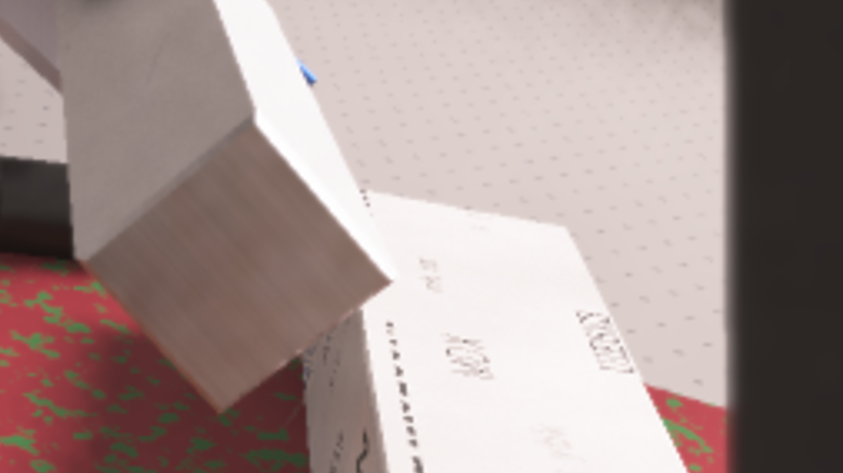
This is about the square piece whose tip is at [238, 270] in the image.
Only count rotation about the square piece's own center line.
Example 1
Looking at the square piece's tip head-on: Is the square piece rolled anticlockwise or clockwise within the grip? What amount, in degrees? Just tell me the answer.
6 degrees clockwise

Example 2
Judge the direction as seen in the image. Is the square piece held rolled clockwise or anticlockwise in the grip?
Clockwise

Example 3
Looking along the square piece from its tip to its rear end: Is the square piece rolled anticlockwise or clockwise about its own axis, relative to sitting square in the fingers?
Clockwise

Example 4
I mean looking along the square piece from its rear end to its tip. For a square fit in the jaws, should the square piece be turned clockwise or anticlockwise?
Clockwise
